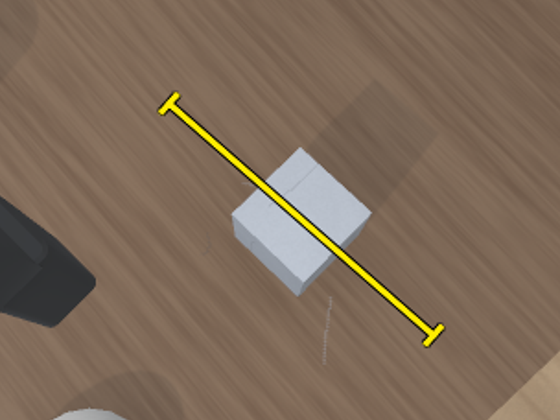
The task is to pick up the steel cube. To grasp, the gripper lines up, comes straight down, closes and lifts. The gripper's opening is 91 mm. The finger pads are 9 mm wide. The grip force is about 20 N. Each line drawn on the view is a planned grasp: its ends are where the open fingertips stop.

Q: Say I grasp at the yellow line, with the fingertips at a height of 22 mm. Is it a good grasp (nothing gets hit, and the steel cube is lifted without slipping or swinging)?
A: Yes.
